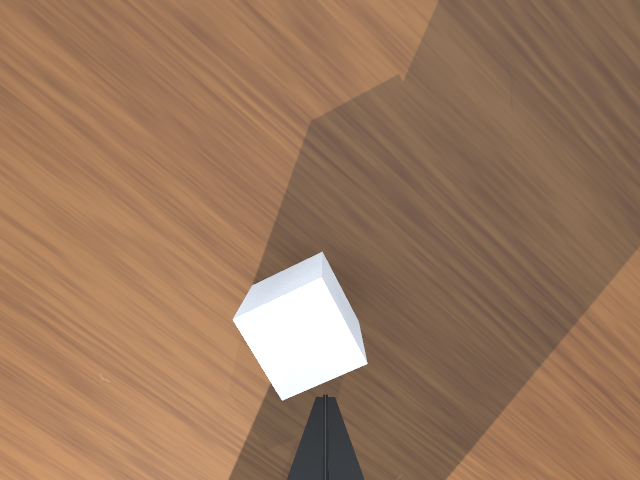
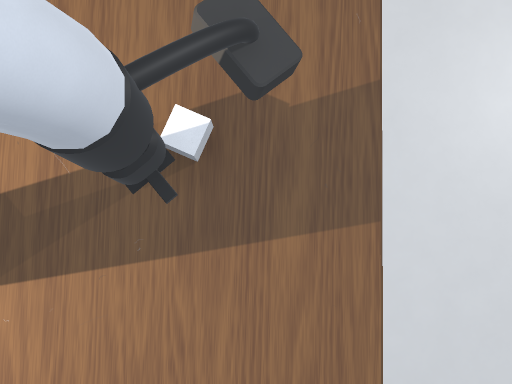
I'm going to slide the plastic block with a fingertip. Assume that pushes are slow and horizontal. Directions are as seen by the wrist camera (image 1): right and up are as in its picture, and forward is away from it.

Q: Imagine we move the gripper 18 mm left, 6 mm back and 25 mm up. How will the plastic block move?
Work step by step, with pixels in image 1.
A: The push goes from [325, 407] to [275, 345].
In image 1, it goes mostly up.
The center of mass is at [303, 320].
The push's line passes left of the center of mass.
Pushing up, left of the center of mass, turns it clockwise.
Answer: It slides, and turns clockwise by about 40° (seen from above).
